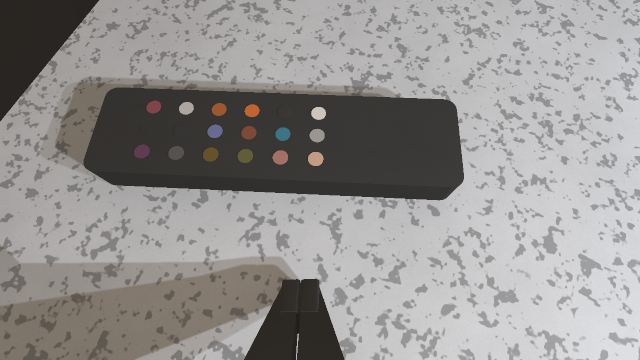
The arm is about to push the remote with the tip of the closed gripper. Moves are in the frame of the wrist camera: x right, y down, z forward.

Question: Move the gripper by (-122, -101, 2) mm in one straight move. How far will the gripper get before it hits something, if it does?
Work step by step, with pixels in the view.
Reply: Path of the gripper's tip: (301, 289) to (19, 54)
Height above the table: 7 mm to 43 mm
Nothing is in the way.
Answer: All the way
